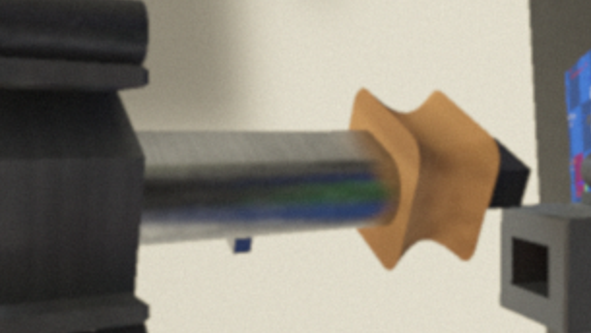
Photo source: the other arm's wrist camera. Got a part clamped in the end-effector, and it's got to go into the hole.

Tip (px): x=509, y=171
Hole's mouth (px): x=529, y=266
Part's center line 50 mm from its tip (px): x=50, y=190
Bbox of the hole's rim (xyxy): [510, 235, 549, 299]
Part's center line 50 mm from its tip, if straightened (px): x=48, y=177
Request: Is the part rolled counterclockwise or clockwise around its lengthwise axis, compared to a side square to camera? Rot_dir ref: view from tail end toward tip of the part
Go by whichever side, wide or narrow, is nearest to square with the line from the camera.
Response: Clockwise
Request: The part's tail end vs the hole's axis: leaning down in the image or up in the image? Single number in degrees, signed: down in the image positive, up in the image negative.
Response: +1.9
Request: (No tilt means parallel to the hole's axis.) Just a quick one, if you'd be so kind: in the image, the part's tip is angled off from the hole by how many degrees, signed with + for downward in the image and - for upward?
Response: -1.9°
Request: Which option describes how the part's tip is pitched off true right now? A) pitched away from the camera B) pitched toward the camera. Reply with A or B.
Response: A
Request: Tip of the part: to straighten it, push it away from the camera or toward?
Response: Toward
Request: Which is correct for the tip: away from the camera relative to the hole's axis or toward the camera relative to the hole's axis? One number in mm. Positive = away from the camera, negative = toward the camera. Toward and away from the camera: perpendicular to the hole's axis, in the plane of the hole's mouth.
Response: -2
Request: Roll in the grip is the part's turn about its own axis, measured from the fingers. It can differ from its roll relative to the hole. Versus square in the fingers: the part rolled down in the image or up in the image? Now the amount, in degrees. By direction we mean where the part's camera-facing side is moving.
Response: Down, 25.4°
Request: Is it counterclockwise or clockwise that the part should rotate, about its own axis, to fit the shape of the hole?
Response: Counterclockwise
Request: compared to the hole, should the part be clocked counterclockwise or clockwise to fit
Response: counterclockwise
